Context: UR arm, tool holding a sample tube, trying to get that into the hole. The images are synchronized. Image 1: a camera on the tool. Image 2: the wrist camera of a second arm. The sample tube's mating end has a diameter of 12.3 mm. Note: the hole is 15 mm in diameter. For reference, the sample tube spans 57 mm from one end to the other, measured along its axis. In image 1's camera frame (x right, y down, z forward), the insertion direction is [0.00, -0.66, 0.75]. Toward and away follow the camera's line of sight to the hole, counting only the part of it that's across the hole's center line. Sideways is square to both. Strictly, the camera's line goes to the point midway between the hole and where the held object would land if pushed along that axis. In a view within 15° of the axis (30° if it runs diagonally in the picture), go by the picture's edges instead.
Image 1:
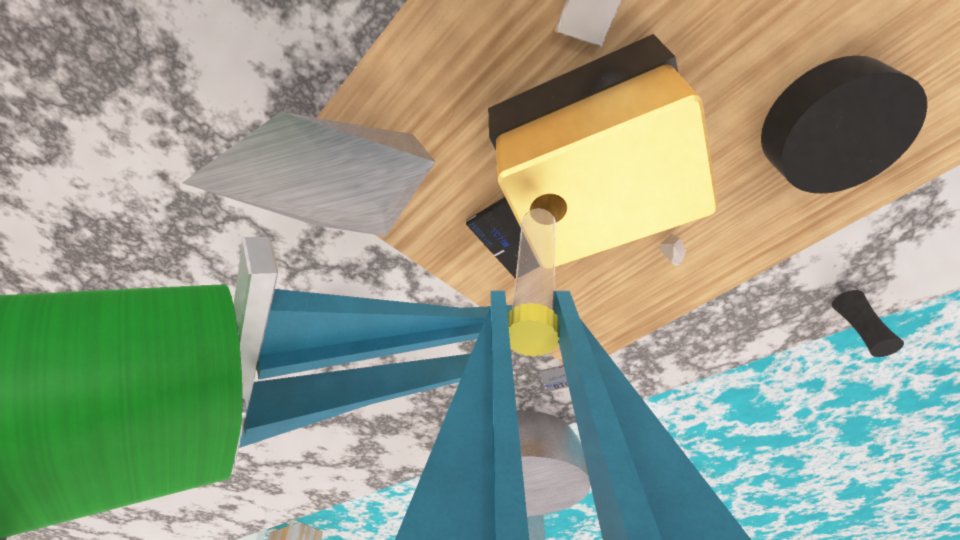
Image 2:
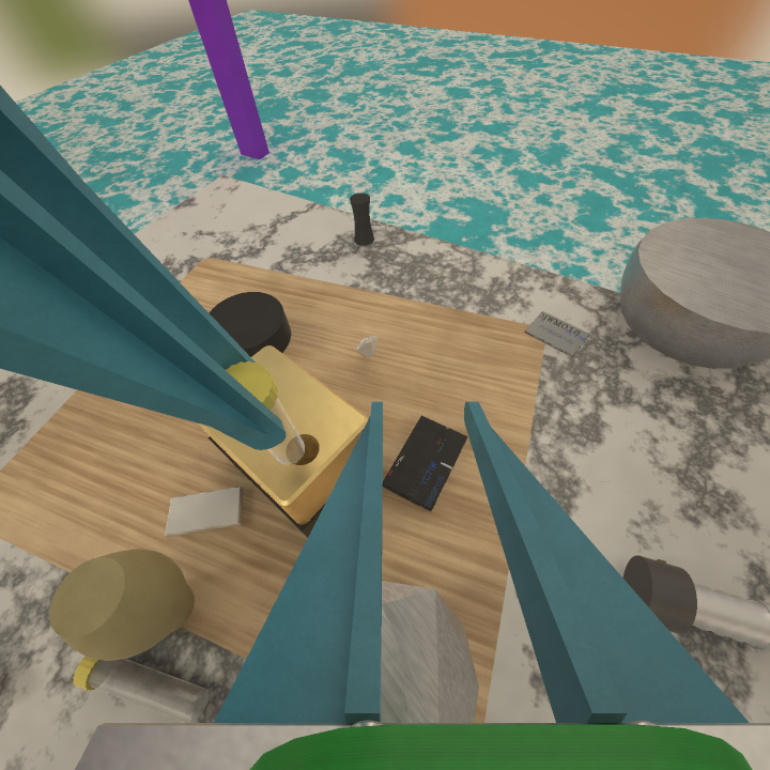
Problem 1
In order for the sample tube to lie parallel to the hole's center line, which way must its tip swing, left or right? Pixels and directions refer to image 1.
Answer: Left
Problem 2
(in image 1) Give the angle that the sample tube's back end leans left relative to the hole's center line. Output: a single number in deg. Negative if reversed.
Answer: 7
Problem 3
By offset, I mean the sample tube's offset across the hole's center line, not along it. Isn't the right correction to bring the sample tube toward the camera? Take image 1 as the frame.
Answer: No
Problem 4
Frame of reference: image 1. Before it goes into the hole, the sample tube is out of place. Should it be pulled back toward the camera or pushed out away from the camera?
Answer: Pushed out
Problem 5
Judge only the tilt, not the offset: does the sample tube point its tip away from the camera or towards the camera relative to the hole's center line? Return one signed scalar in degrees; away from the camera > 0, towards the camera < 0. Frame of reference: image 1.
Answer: 2
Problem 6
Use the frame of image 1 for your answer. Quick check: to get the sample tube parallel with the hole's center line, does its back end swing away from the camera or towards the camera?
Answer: Away
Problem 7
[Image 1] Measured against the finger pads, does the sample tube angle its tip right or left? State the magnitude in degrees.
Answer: Right, 7°
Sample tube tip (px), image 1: (538, 221)
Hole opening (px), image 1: (548, 209)
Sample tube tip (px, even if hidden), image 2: (290, 450)
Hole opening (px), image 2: (302, 449)
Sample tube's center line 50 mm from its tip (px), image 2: (251, 396)
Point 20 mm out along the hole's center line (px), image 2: (291, 428)
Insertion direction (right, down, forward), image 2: [0.05, 0.56, 0.83]
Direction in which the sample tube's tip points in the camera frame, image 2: [0.00, 0.46, 0.89]
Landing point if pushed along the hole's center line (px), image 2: (298, 463)
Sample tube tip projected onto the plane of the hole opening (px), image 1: (535, 201)
